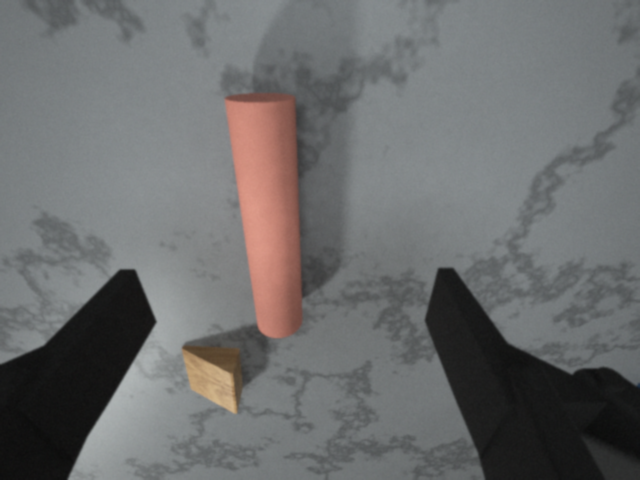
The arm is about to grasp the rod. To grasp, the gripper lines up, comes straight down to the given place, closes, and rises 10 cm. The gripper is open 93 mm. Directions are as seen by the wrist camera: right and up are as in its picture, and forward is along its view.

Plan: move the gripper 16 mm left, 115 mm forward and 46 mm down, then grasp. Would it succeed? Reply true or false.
false

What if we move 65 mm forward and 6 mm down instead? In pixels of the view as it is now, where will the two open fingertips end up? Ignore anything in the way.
(215, 285) and (386, 285)

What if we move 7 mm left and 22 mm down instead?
(124, 363) and (408, 362)
